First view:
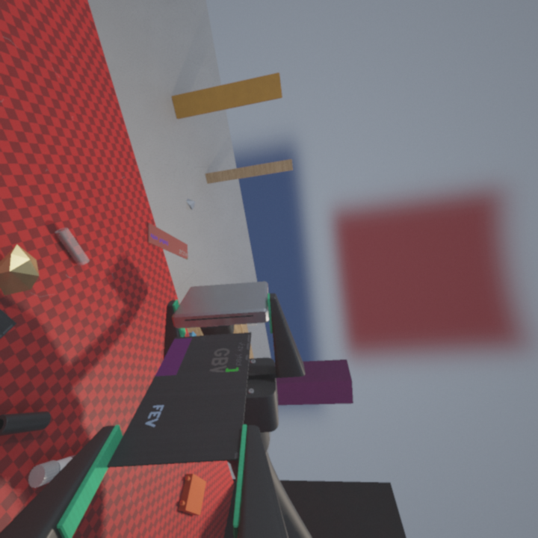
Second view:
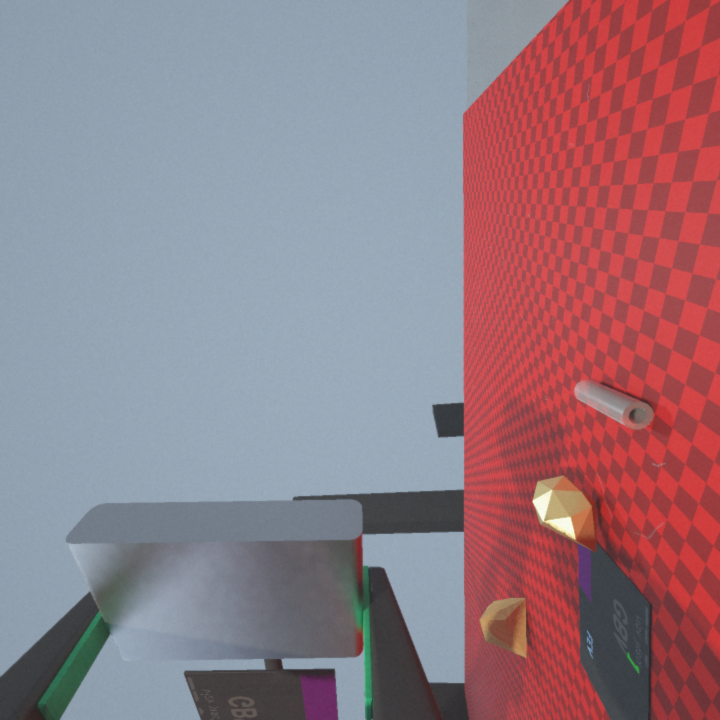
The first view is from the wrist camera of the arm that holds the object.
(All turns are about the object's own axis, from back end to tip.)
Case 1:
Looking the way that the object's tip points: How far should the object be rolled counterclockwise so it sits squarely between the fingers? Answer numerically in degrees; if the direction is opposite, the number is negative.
-4.5
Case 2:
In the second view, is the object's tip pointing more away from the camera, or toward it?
Toward
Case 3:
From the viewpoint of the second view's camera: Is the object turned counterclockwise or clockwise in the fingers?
Clockwise
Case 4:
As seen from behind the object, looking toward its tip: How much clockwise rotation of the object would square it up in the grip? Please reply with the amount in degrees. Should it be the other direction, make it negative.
4.5
